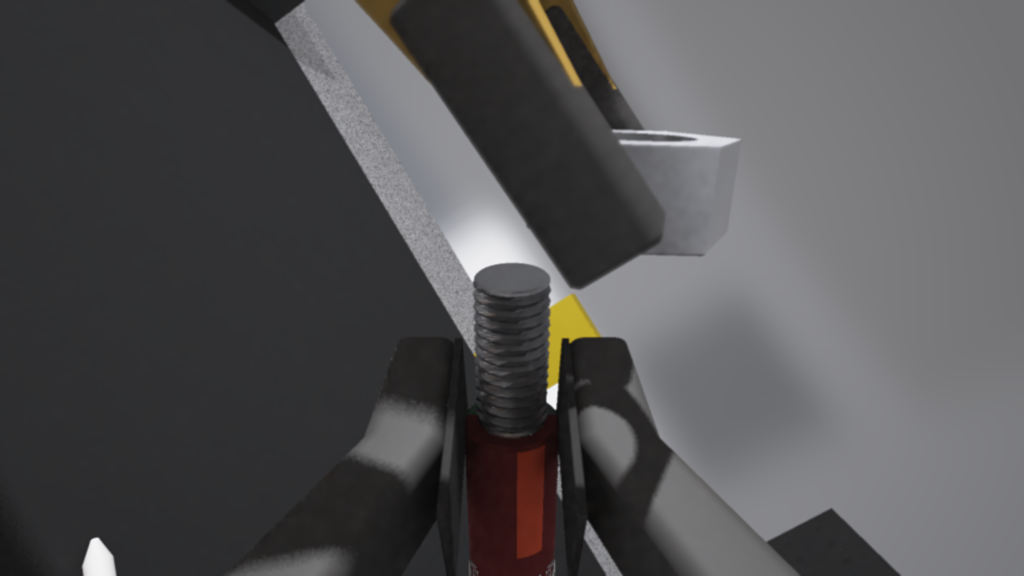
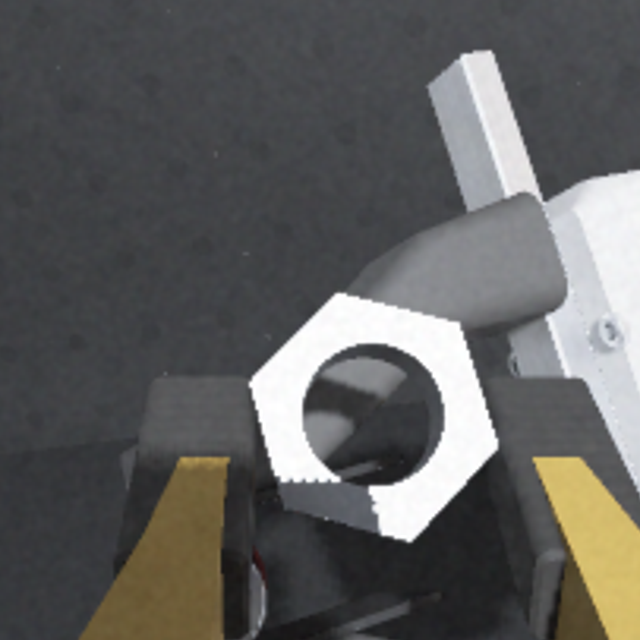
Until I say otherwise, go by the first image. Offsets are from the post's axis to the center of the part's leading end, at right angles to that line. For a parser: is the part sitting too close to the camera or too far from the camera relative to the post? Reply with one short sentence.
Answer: It is too close to the camera.

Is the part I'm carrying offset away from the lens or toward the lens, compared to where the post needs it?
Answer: It's offset toward the lens.

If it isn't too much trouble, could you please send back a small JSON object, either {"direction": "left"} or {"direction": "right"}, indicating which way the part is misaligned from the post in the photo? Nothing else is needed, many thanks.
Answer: {"direction": "right"}

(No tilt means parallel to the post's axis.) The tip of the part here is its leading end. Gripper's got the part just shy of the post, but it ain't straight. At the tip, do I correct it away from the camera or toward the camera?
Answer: Away

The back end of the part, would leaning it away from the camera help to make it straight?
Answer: No

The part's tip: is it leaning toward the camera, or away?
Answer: toward
